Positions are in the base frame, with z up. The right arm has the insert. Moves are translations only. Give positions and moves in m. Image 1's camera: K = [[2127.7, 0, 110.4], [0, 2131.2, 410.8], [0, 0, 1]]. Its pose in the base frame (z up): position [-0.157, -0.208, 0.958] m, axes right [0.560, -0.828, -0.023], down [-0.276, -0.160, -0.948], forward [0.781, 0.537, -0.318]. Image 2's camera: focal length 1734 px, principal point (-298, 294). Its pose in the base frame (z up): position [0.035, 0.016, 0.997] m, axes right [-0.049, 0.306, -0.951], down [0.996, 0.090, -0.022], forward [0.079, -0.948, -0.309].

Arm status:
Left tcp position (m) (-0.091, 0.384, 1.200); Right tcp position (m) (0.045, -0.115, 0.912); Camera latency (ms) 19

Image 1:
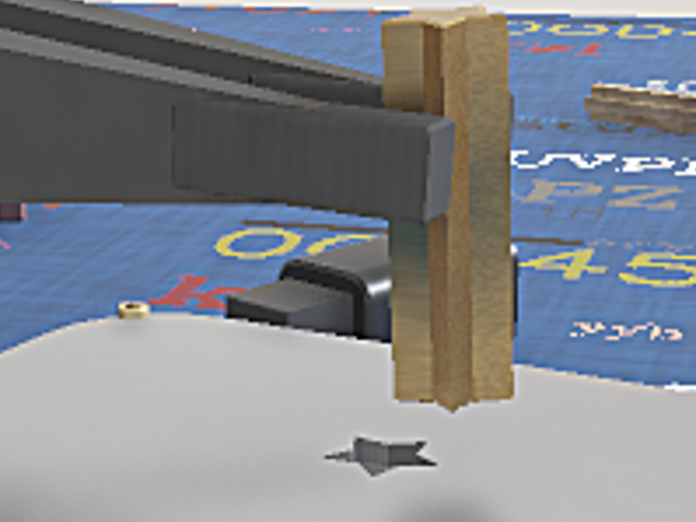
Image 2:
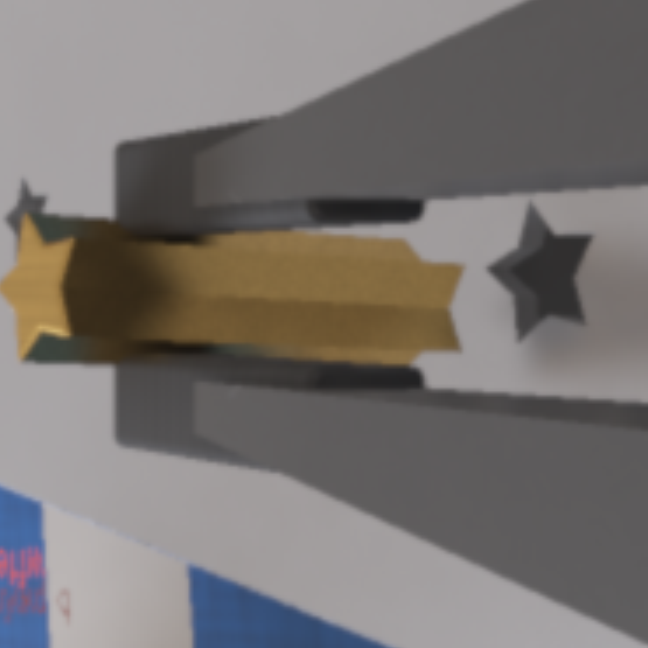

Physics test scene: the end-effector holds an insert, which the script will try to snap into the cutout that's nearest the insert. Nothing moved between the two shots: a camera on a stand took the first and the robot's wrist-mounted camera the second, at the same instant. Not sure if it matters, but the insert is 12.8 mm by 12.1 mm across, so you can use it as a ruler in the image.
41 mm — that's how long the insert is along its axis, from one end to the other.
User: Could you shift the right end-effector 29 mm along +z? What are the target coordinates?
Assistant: (0.045, -0.115, 0.941)
